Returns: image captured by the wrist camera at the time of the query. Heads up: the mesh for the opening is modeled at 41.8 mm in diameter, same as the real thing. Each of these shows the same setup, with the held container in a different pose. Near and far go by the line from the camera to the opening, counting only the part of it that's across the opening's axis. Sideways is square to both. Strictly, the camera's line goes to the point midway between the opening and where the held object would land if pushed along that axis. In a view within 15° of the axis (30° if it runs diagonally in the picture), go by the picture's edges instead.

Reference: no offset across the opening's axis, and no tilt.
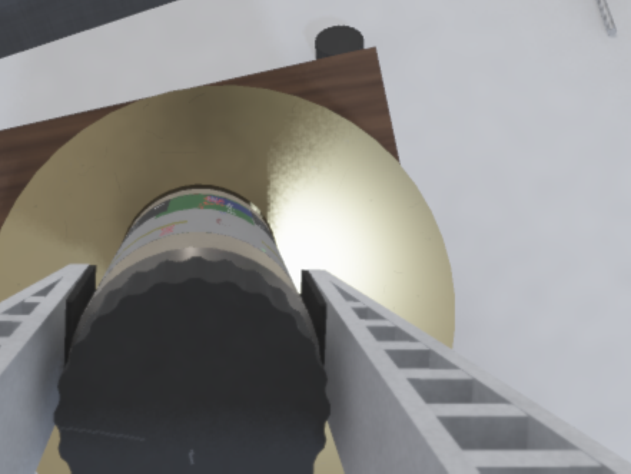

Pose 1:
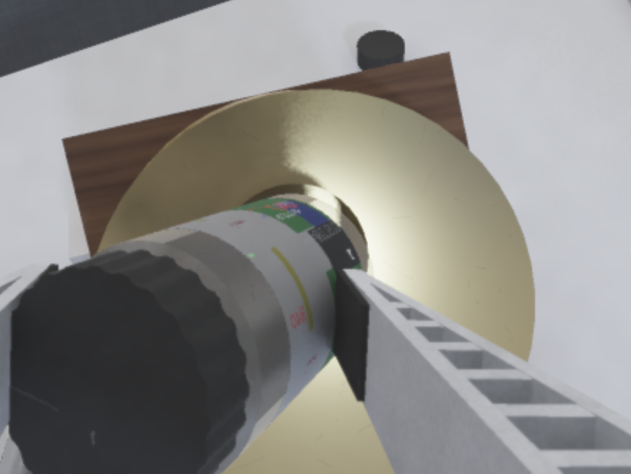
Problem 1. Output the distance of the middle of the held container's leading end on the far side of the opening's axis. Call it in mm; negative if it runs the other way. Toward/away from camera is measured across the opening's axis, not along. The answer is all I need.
0
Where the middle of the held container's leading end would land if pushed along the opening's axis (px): [292, 259]
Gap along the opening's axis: 14 mm

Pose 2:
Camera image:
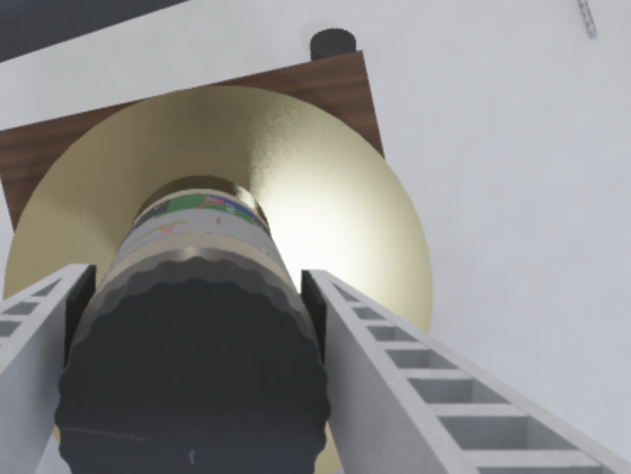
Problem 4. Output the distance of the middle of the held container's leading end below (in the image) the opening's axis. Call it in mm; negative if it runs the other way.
0
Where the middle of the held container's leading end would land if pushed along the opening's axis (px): [200, 247]
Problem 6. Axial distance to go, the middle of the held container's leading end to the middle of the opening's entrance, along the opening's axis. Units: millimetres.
Hard to tell when looking along the axis: roughly 5 to 26 mm. A side view would help.

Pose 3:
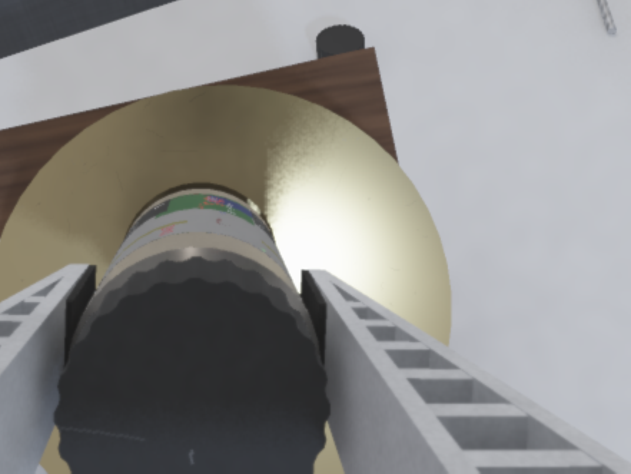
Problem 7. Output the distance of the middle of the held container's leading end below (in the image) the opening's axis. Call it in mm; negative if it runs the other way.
0
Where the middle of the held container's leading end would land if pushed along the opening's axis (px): [200, 260]
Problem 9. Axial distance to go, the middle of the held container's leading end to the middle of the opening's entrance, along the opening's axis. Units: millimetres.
Hard to tell when looking along the axis: roughly 0 to 10 mm. A side view would help.

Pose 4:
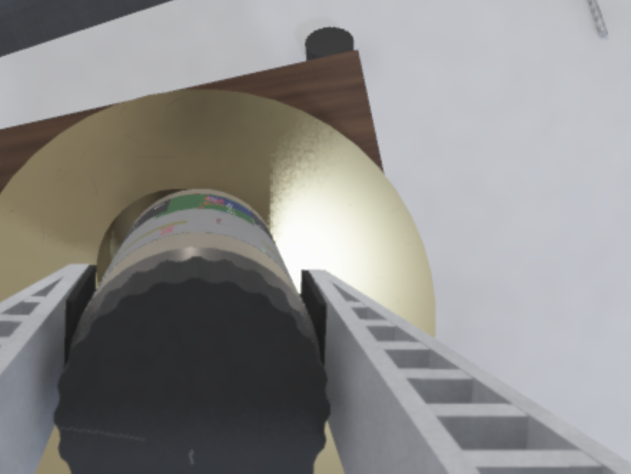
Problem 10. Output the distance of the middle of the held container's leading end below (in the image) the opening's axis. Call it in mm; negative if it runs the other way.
-1
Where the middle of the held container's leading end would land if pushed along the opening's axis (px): [199, 264]
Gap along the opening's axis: 1 mm

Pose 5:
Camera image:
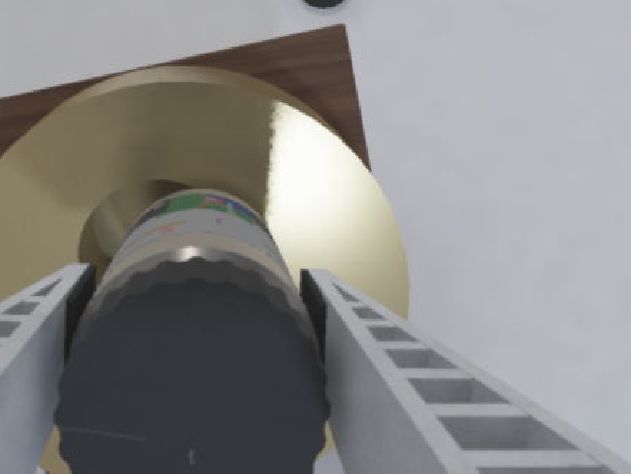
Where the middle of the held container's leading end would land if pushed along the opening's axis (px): [200, 256]
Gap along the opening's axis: 5 mm

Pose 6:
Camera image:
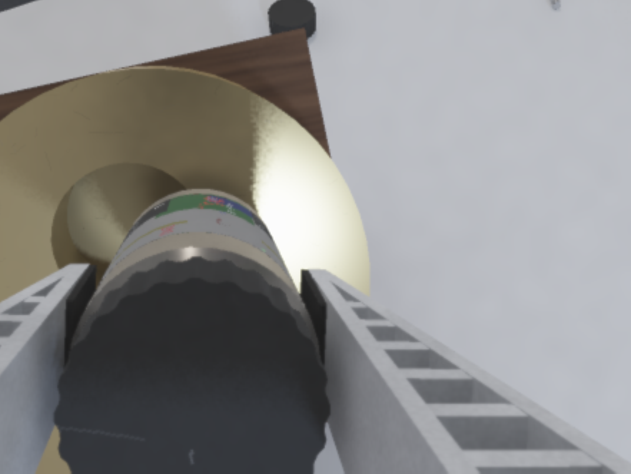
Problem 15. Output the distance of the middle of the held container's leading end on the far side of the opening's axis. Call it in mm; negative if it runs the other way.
1
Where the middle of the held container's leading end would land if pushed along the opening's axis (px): [198, 248]
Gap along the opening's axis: 15 mm

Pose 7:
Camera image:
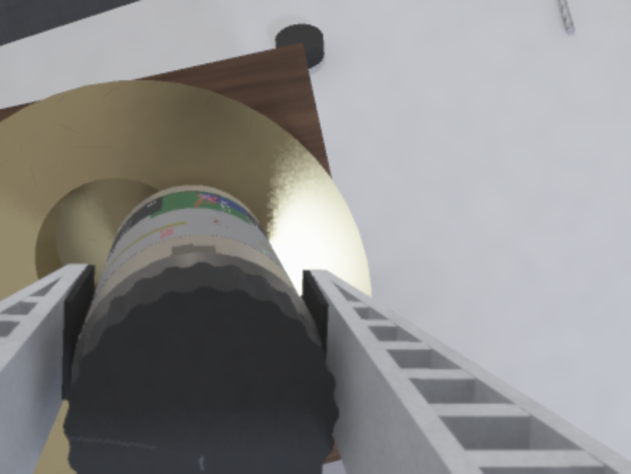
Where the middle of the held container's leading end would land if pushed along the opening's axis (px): [191, 256]
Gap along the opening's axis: 5 mm
